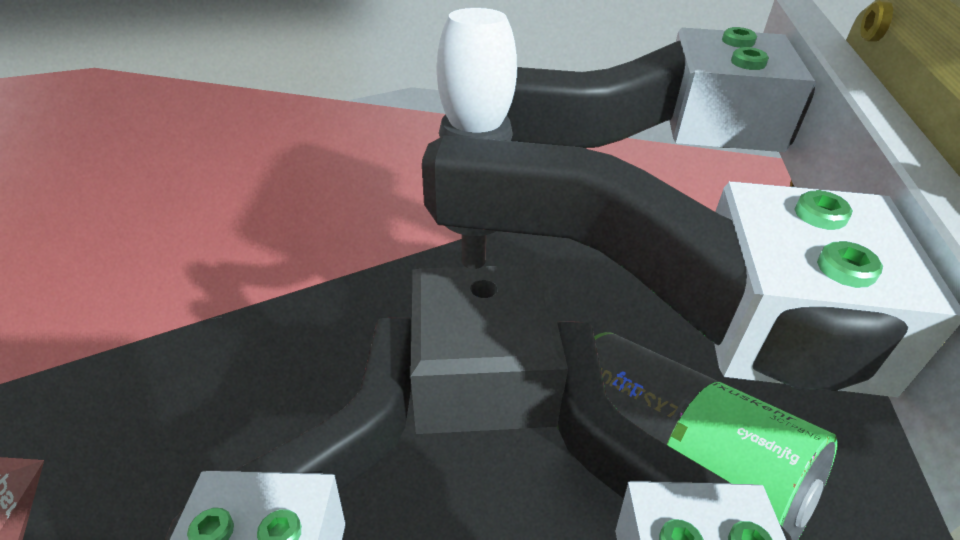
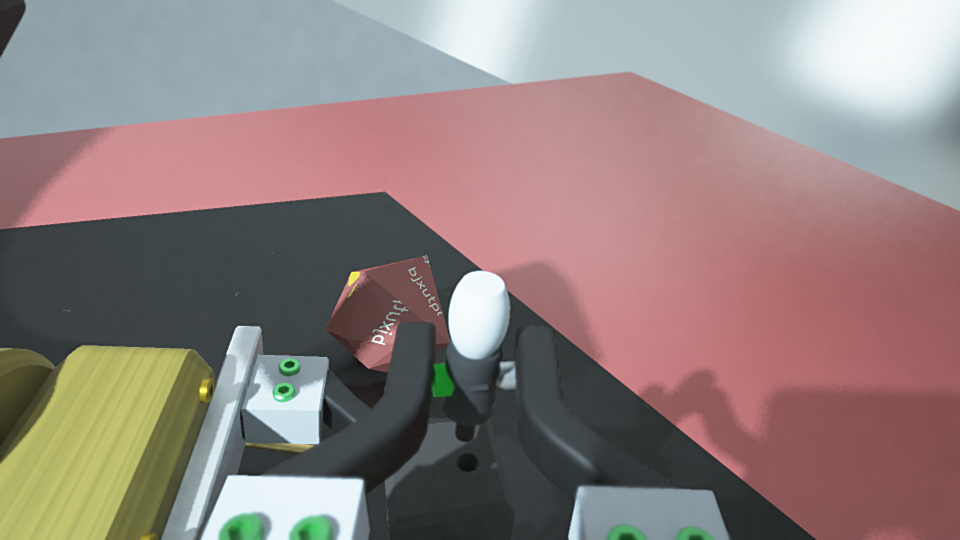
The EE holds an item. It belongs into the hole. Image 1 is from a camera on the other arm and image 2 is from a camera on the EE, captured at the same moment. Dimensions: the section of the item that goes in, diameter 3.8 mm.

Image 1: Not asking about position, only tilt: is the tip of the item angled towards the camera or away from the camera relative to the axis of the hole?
towards

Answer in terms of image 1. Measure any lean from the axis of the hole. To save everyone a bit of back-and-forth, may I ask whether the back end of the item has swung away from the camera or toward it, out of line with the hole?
Away
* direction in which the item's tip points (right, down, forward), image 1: [-0.02, 0.78, 0.63]
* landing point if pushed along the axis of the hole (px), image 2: [463, 455]
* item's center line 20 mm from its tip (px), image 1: [475, 143]
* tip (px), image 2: [464, 434]
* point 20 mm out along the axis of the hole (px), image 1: [487, 184]
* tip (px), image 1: [473, 261]
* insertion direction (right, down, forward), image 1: [-0.02, 0.75, 0.66]
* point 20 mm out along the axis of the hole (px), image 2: [472, 391]
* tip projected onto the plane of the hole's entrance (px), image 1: [473, 291]
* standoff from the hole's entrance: 6.2 mm
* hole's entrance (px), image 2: [467, 462]
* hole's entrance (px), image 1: [484, 288]

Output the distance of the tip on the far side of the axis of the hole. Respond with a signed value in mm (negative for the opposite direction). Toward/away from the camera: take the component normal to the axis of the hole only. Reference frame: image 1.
-0.7

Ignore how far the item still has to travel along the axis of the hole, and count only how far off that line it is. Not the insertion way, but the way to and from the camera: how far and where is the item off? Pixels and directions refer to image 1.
0.7 mm too close to the camera
